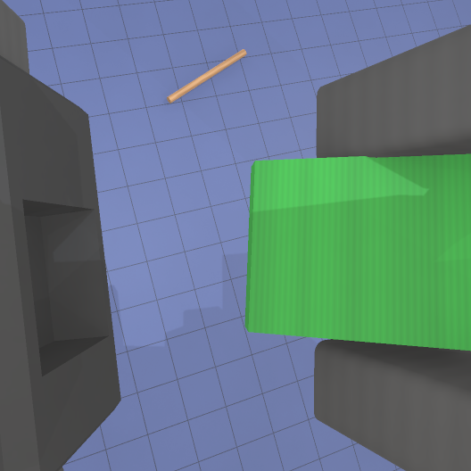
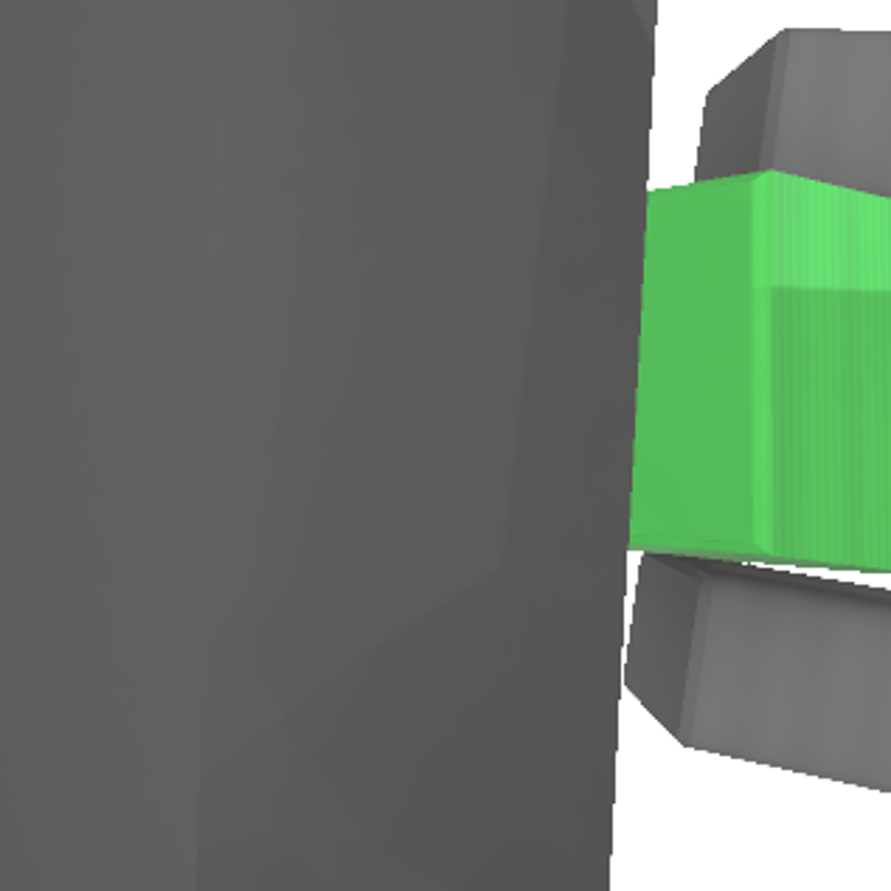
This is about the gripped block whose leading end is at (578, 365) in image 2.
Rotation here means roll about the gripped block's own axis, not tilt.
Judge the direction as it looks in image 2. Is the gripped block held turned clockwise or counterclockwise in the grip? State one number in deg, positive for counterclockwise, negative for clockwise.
8
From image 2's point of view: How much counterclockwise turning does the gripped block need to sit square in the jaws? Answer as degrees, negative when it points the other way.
-8
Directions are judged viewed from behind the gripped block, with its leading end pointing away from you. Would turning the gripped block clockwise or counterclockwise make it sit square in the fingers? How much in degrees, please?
8° counterclockwise
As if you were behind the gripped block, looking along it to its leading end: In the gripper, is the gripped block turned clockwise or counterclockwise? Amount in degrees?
8° clockwise
